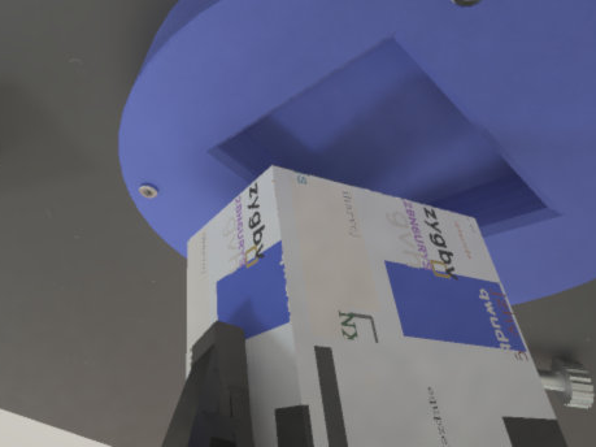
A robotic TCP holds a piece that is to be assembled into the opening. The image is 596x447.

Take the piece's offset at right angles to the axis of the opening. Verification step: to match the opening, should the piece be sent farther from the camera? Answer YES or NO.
NO
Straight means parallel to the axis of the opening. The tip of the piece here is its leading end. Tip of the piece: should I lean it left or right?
Right.
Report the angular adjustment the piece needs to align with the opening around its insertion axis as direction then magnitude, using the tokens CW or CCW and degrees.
CW 16
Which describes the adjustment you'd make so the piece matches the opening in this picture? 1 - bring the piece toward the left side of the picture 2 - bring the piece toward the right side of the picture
2
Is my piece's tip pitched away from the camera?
No.
